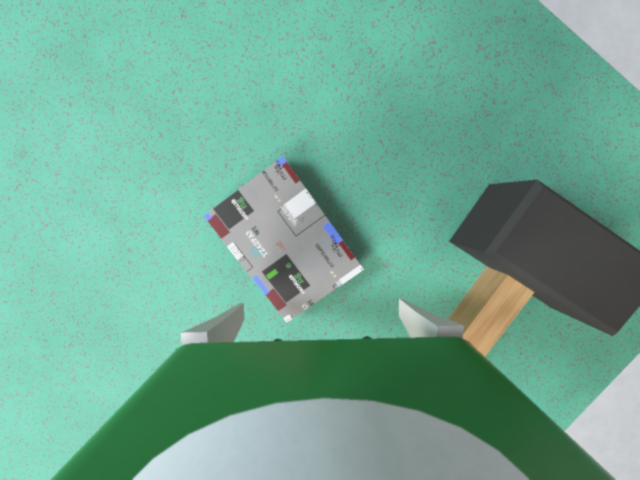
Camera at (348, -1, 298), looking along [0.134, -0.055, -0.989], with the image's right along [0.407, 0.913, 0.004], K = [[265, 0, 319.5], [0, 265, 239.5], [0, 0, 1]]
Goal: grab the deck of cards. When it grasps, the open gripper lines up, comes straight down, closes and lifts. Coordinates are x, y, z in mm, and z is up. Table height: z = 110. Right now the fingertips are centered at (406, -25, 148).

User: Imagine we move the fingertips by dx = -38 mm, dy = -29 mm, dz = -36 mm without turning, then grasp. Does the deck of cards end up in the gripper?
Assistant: No.

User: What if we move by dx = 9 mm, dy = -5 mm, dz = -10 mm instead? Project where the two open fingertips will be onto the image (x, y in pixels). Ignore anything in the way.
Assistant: (247, 320) and (392, 317)

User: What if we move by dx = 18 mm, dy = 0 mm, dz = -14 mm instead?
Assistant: (262, 326) and (403, 323)
